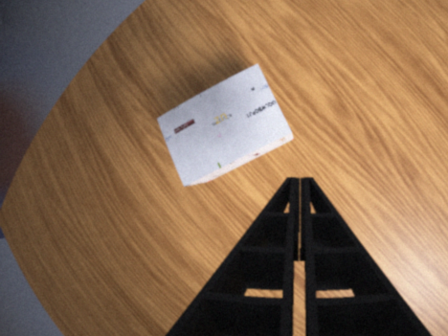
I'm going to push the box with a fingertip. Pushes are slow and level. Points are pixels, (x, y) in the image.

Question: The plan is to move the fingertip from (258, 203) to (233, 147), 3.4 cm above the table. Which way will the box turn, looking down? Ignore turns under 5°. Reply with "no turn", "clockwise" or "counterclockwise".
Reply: no turn
